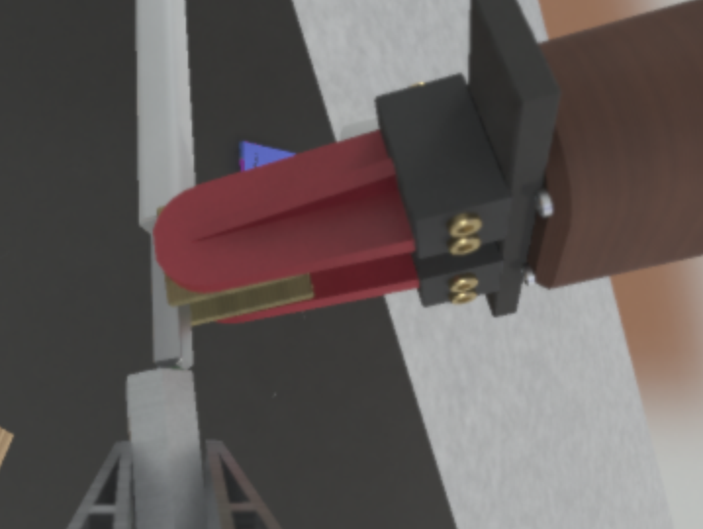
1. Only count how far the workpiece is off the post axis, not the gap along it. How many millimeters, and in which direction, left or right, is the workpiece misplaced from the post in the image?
3.2 mm, left
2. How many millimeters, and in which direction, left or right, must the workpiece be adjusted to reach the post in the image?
3.2 mm, right
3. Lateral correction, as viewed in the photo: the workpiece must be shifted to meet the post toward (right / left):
Right
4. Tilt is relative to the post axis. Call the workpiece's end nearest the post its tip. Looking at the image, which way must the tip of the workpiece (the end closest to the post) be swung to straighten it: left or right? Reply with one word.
right
